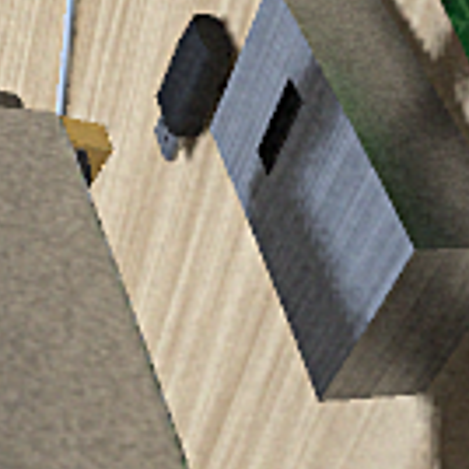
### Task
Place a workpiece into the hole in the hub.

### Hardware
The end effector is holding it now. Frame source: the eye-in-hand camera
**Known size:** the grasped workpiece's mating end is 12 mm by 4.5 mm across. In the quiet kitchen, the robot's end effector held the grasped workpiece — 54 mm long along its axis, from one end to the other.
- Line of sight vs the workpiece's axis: 63°
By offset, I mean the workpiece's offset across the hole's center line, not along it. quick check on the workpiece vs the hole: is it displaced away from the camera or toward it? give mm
away from the camera, 5.8 mm
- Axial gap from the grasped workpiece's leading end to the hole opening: 22.5 mm
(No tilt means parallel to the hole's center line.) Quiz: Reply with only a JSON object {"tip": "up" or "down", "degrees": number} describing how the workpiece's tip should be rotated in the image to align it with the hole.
{"tip": "up", "degrees": 9}
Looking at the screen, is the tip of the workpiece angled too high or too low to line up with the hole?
Too low
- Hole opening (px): (279, 127)
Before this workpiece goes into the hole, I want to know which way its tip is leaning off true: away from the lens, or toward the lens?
Away from the lens
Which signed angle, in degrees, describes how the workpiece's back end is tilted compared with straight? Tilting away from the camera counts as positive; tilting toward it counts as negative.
-8°
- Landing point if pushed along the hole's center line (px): (256, 174)
